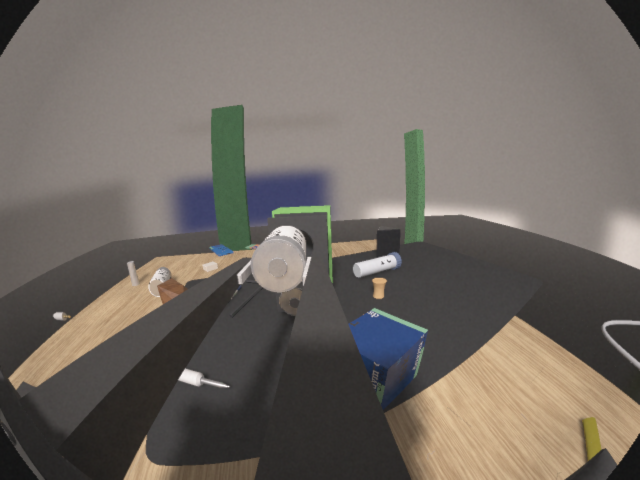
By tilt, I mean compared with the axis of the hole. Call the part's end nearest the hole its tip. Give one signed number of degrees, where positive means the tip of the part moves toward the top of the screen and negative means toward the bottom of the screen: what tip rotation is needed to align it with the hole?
3.5

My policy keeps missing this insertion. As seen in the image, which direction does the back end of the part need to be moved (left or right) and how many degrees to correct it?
Left, 6.3 degrees

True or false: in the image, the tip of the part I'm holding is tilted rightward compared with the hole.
False

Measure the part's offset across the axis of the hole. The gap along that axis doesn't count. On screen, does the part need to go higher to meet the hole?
No

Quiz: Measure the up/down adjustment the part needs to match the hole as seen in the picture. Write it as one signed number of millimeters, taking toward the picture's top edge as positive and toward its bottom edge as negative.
-11.1 mm

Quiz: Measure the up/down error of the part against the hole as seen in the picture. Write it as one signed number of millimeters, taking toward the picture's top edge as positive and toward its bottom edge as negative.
+11.1 mm
